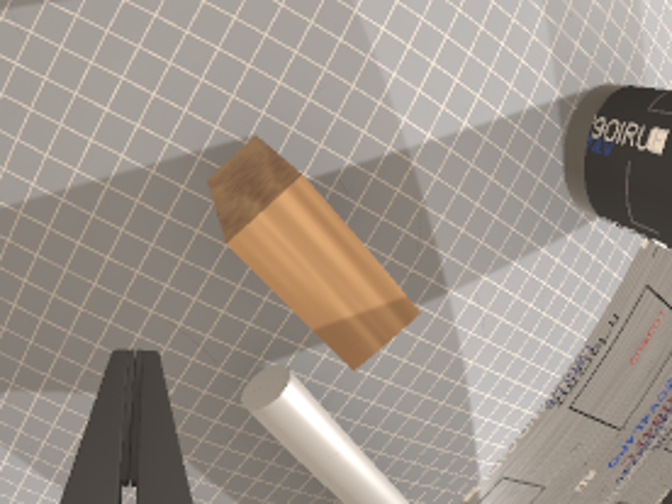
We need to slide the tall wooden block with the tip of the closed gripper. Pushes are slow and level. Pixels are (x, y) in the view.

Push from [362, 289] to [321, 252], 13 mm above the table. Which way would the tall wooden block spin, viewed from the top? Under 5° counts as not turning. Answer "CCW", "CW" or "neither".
neither
